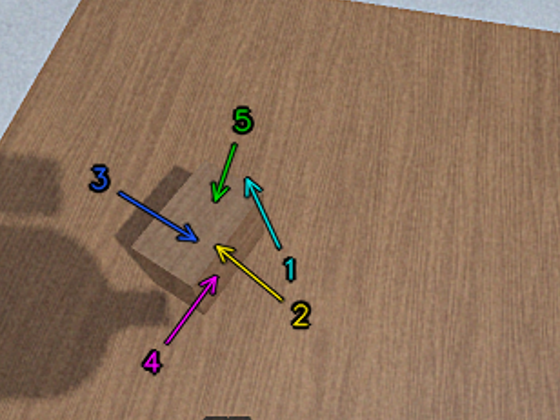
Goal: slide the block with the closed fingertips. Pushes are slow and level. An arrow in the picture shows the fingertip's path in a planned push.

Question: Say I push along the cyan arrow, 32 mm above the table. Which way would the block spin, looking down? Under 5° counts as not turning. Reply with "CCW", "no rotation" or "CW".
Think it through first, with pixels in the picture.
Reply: The push goes from (279, 247) to (247, 179).
In the picture, it goes mostly up.
The center of mass is at (204, 239). Projected to the push's height, it's at (202, 233).
The push's line passes right of the center of mass.
Pushing up, right of the center of mass, turns it counterclockwise.
Answer: CCW
